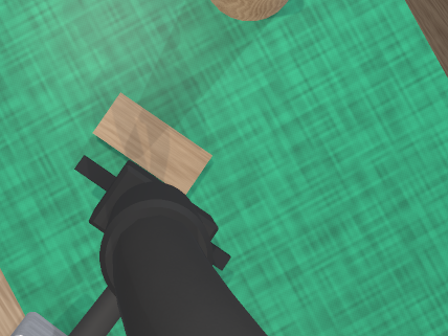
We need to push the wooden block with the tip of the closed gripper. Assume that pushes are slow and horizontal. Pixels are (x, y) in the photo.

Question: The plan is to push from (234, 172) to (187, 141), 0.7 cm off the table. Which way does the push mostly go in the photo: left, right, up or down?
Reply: left

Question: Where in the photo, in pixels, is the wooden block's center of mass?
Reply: (152, 143)

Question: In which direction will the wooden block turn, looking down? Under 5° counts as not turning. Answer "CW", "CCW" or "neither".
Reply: CCW
